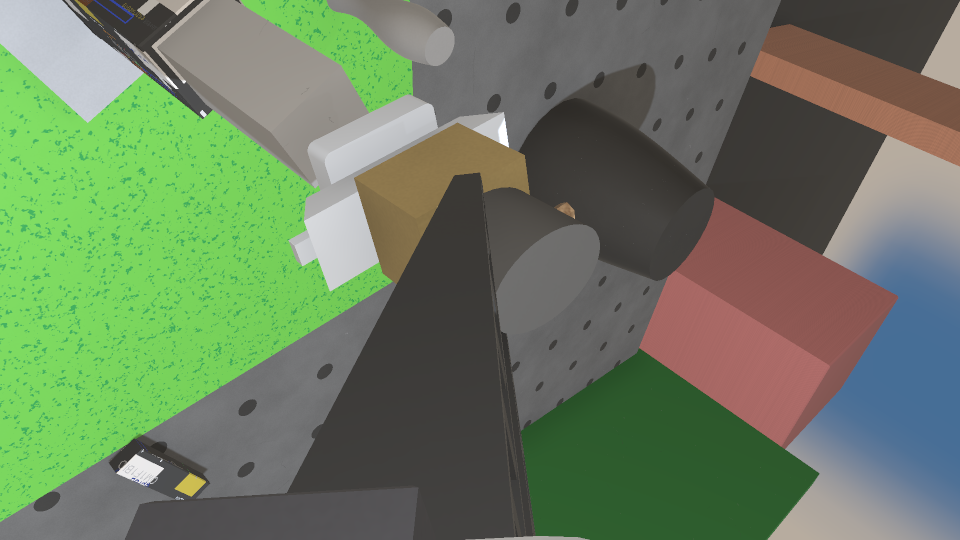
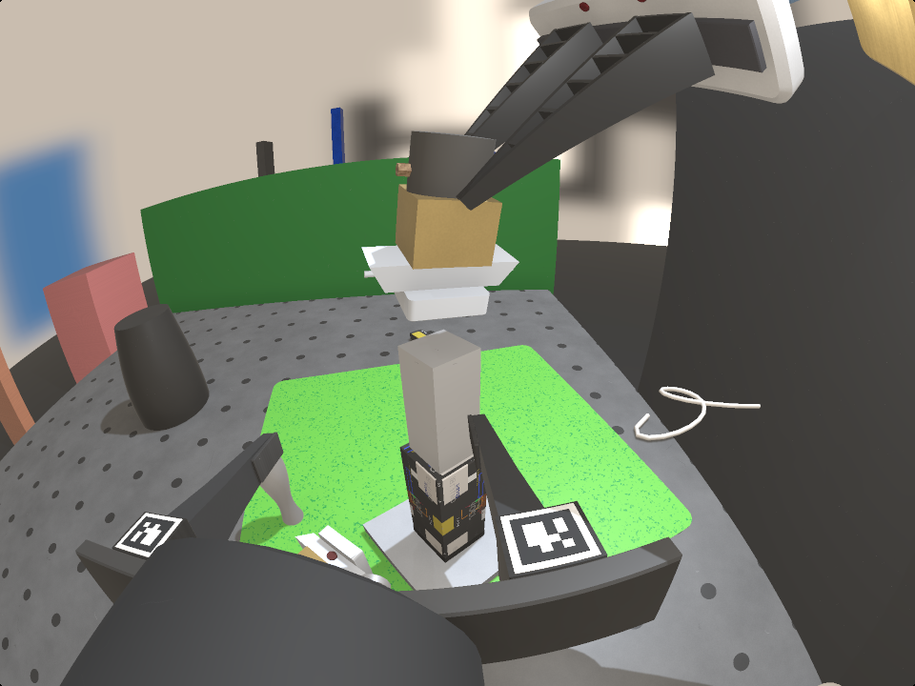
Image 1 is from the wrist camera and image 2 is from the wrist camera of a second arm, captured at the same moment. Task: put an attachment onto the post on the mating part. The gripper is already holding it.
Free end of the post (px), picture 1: (327,129)
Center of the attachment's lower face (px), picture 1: (375,171)
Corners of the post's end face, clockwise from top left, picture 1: (270,132), (341,65), (377,126), (315,188)
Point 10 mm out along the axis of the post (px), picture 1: (350,145)
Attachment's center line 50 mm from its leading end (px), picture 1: (501,250)
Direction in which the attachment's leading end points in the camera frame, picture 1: [-0.63, -0.42, 0.65]
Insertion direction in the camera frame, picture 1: [-0.70, -0.51, 0.50]
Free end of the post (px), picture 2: (438,346)
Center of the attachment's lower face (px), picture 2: (436,298)
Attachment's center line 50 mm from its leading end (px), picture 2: (449,174)
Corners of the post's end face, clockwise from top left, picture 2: (397,345), (443,329), (481,347), (432,368)
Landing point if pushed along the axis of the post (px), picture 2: (438,344)
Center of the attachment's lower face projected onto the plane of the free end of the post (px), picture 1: (327,137)

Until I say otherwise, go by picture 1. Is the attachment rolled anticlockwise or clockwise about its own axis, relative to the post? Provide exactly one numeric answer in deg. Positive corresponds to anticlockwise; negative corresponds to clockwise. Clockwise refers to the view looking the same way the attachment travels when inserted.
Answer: -19

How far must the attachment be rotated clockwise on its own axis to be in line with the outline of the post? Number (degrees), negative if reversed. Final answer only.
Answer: -19

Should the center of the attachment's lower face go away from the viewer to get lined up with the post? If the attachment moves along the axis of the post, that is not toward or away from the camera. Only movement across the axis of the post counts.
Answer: No

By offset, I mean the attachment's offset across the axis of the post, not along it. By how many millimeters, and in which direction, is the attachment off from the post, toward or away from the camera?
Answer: 1.6 mm away from the camera

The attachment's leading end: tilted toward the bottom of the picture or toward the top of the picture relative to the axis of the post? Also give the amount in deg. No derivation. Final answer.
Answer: Down, 2°

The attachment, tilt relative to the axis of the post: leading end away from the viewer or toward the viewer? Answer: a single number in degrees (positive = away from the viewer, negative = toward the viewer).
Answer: 11

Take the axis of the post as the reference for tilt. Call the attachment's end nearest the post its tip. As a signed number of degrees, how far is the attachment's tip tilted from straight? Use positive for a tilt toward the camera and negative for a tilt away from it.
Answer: -11°

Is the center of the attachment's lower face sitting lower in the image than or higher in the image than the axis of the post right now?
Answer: Lower

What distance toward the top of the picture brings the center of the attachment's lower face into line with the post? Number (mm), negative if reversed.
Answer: 1.9

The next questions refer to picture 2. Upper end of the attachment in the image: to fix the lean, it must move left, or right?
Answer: left

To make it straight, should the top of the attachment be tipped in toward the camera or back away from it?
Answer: It should be tipped 8 degrees back away from the camera.

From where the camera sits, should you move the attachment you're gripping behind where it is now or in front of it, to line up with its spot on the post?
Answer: In front

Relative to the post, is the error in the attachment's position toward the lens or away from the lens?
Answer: Away from the lens
